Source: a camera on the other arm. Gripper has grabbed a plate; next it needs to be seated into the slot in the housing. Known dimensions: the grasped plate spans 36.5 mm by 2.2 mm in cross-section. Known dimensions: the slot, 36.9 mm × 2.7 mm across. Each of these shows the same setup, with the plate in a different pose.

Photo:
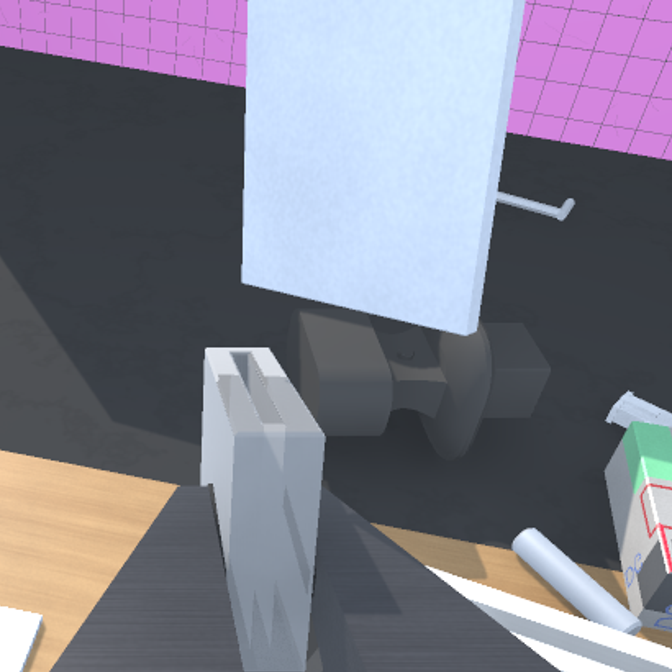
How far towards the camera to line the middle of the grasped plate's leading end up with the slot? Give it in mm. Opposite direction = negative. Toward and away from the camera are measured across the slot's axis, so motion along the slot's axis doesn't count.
-0.8

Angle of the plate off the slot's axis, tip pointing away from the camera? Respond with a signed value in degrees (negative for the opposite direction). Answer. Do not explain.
5
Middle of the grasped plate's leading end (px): (346,305)
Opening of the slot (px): (255,382)

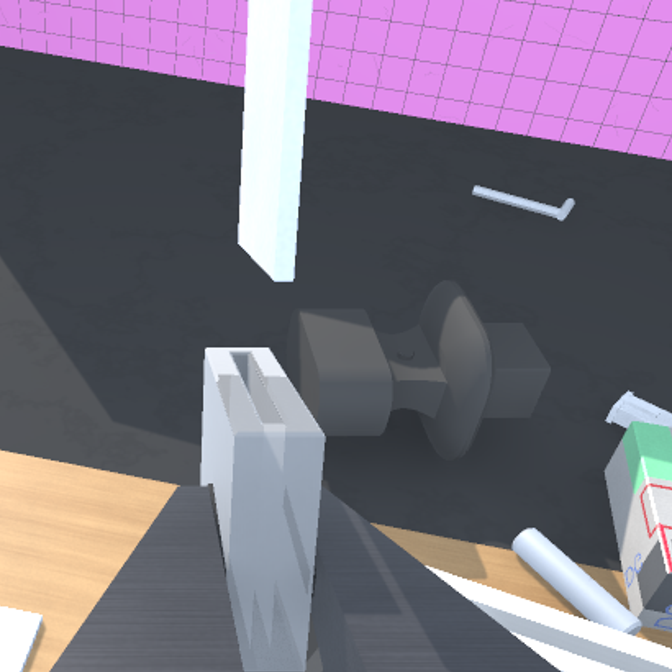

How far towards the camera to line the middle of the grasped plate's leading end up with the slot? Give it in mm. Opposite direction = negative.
0.0

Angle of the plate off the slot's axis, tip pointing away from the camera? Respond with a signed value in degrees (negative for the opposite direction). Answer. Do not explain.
0
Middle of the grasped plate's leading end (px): (261,260)
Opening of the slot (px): (255,382)

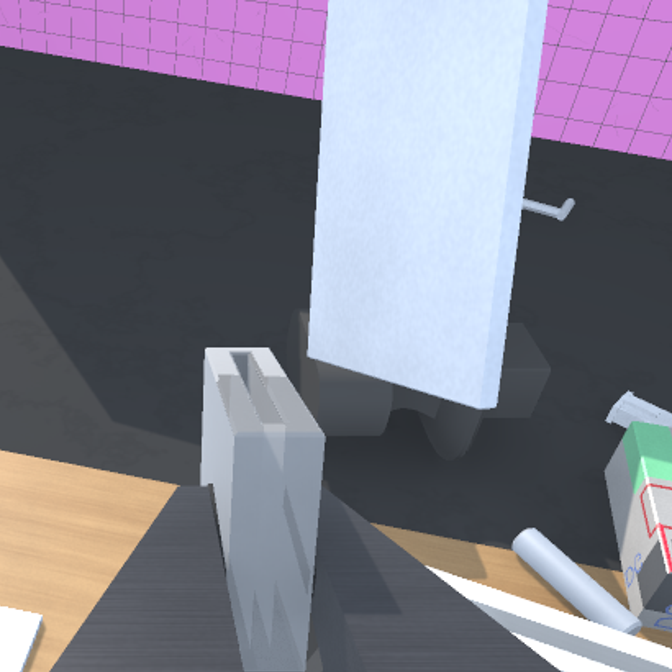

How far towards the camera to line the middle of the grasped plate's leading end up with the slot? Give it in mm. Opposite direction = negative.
-8.3

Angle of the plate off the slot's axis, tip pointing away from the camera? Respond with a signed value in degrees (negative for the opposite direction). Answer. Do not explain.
-4
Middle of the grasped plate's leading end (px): (388,379)
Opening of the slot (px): (255,382)

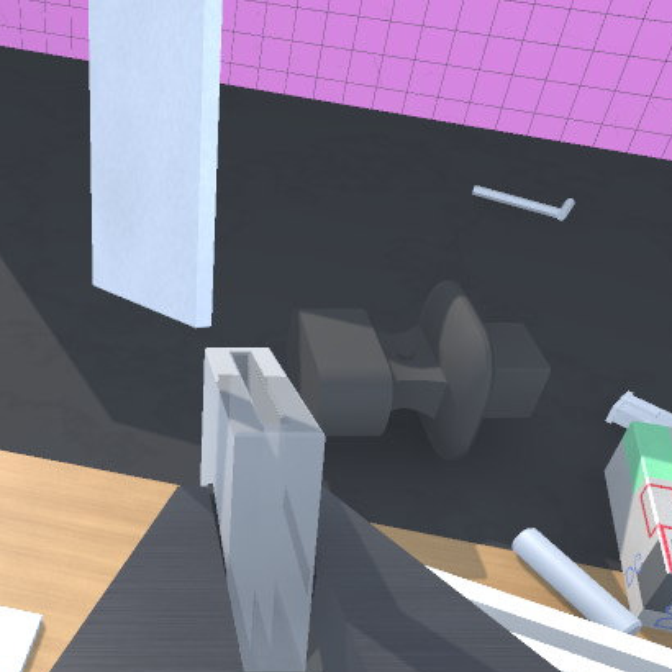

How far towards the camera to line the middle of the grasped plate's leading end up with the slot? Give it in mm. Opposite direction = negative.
6.6

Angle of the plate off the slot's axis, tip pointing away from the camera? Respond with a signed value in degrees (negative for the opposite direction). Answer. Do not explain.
0
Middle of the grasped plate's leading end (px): (145,304)
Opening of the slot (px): (255,382)

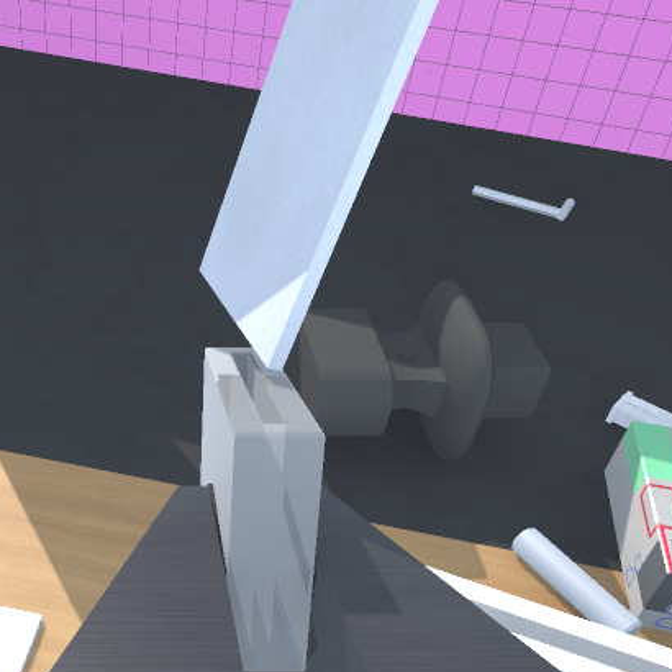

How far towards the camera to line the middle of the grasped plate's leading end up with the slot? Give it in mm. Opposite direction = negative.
17.7

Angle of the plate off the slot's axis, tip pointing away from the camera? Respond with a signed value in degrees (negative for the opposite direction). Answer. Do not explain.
8
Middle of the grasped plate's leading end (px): (235,316)
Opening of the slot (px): (255,382)

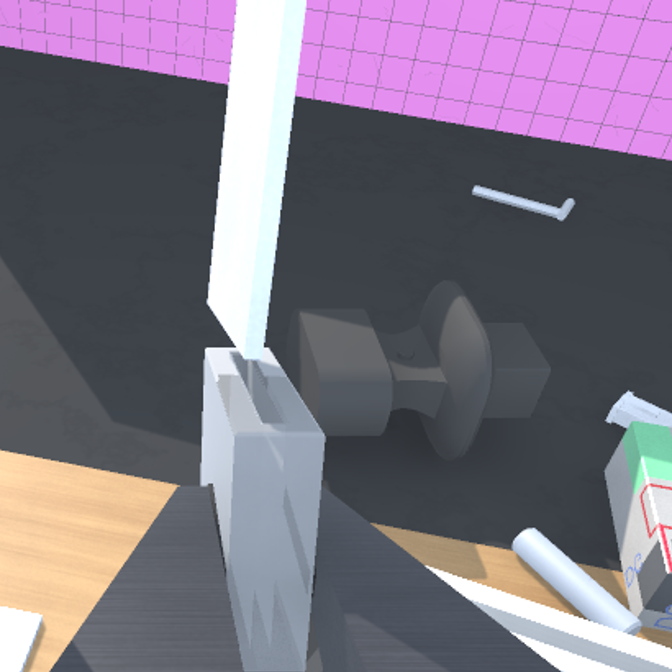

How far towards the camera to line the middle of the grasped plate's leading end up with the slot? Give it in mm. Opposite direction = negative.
2.5
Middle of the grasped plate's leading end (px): (230,328)
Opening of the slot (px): (255,382)

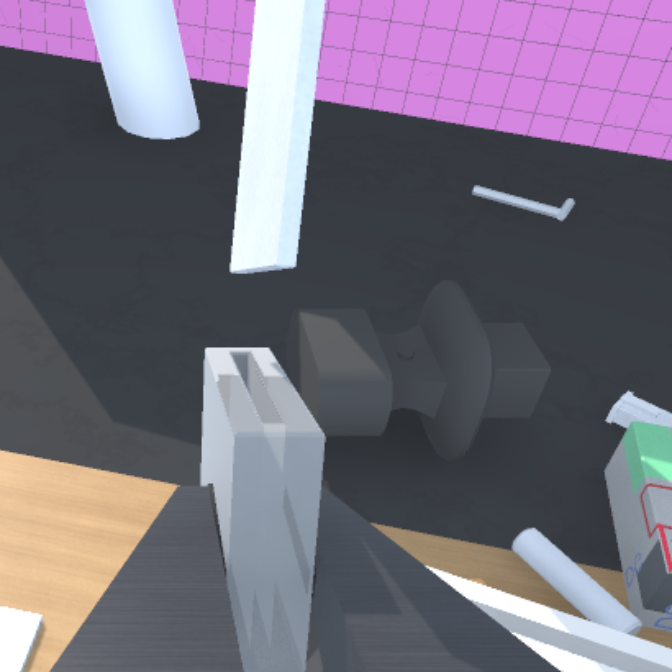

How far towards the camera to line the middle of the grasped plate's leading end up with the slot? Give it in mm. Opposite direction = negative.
2.7

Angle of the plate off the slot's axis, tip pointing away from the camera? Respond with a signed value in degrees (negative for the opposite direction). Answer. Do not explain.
-10
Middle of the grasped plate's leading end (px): (257,270)
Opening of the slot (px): (255,382)
